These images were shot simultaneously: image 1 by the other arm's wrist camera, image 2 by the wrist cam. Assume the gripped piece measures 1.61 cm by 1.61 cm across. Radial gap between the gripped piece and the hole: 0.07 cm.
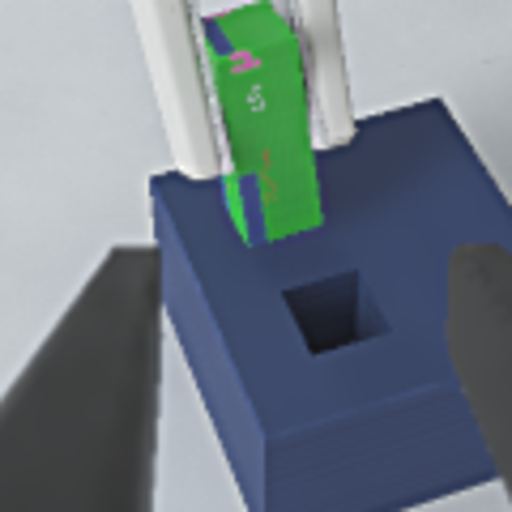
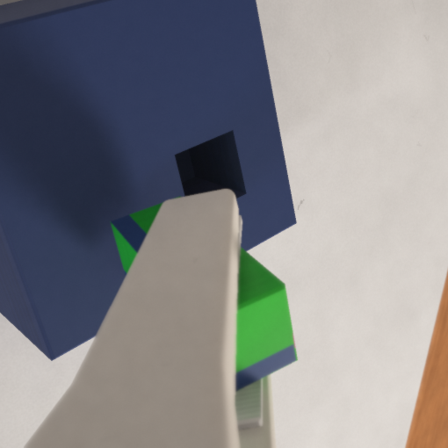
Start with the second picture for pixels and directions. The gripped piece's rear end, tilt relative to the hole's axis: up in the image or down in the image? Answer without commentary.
Down
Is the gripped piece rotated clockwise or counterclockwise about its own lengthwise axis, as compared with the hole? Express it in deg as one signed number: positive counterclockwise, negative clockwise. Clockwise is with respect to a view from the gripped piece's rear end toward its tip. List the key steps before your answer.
Across its tip, its midline runs from [121, 252] to [184, 227]
Matched to the hole, that would run from [121, 252] to [184, 227]
So it's rolled about 0°
Answer: 0
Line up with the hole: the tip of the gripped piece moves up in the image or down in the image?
Up
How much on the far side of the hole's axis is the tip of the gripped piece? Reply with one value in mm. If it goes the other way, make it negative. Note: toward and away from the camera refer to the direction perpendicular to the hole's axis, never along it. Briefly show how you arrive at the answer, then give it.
The second picture: tip at [153, 239], hole at [212, 175]
The first picture: tip at [273, 215], hole at [335, 311]
Let g be the gap along the axis, d the offset away from the second picture's camera, and s the offset downward in the second picture
s ≈ 18.9 mm
In the second picture it looks -8.0 mm out along the axis: 0.6 g + 0.8 d - 0.08 s = -8.0
In the first picture it looks 19.3 mm out along the axis: 0.61 g - 0.75 d + 0.24 s = 19.3
Solving: g = 7.4 mm, d = -13.7 mm
Answer: -13.7
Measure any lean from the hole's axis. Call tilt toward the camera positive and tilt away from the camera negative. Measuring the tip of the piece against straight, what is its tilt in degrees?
-7°
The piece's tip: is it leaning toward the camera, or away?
away
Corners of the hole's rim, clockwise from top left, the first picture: [280, 291], [359, 268], [392, 331], [311, 356]
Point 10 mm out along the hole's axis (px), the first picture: [336, 280]
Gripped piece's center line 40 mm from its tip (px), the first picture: [247, 57]
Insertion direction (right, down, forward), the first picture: [0.04, 0.70, 0.71]
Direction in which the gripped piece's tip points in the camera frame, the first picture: [0.14, 0.80, 0.58]
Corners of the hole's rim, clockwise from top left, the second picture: [174, 154], [232, 130], [246, 193], [191, 221]
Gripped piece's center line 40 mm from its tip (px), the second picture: [233, 324]
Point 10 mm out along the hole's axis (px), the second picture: [236, 182]
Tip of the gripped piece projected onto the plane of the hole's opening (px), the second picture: [137, 232]
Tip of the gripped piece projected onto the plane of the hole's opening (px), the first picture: [273, 237]
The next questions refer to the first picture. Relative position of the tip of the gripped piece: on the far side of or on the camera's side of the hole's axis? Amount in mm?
Far side, 19.3 mm
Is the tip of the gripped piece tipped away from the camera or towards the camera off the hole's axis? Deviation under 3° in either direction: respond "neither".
Towards
